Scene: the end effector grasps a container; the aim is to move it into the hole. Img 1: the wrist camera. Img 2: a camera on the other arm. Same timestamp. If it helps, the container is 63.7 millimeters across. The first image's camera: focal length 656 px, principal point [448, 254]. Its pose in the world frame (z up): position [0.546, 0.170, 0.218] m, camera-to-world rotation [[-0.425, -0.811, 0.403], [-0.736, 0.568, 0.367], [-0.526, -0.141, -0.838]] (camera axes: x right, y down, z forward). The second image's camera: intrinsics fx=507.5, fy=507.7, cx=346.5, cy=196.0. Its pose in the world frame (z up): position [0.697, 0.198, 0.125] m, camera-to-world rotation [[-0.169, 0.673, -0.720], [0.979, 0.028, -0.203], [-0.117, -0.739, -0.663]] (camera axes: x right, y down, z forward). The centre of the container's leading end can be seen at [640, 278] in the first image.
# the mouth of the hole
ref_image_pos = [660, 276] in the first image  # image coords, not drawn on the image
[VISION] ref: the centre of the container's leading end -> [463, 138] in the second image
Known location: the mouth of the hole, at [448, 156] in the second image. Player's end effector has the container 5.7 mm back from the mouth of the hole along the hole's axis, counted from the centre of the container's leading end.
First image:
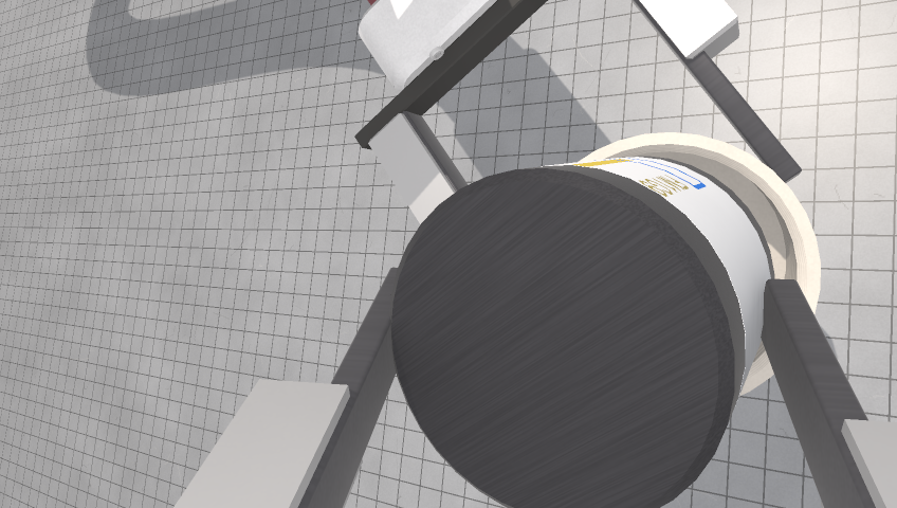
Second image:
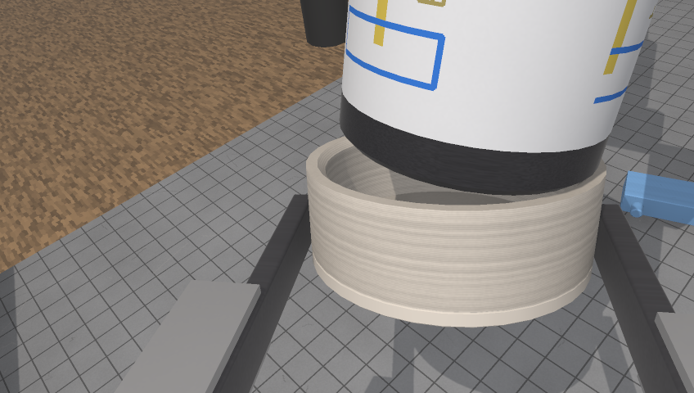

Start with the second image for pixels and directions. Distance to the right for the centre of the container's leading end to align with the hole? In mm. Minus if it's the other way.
-4
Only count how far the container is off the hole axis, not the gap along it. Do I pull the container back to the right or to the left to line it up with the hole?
left
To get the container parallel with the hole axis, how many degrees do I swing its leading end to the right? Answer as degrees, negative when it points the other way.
8.5
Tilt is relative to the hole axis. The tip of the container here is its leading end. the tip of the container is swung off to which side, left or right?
left
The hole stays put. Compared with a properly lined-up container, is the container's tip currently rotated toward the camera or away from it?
The tip is rotated 6.5° away from the camera.
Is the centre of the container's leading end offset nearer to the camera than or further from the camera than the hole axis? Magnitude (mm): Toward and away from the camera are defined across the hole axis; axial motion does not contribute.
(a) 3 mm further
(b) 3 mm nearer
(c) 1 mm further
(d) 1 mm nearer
b
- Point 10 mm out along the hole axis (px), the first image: [658, 283]
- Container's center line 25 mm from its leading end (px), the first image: [611, 298]
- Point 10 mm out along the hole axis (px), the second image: [449, 118]
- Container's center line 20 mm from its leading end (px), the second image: [479, 59]
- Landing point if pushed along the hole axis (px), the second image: [462, 159]
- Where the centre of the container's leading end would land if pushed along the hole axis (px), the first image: [641, 274]
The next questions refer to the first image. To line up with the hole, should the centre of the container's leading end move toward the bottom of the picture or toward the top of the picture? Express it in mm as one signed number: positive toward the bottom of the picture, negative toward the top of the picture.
0
